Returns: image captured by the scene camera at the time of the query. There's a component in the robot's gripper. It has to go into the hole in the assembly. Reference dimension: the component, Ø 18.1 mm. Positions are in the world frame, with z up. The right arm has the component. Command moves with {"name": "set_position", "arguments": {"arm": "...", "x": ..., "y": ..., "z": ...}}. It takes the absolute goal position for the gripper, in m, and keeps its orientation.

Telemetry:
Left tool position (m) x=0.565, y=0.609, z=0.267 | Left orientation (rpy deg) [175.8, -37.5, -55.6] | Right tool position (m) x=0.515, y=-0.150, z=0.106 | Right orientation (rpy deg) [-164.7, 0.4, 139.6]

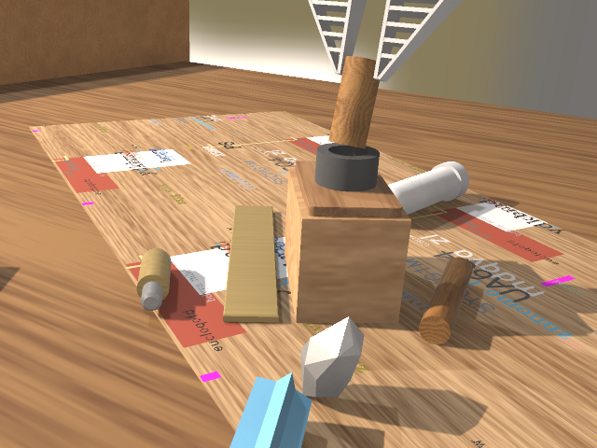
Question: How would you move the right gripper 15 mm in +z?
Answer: {"name": "set_position", "arguments": {"arm": "right", "x": 0.515, "y": -0.150, "z": 0.121}}
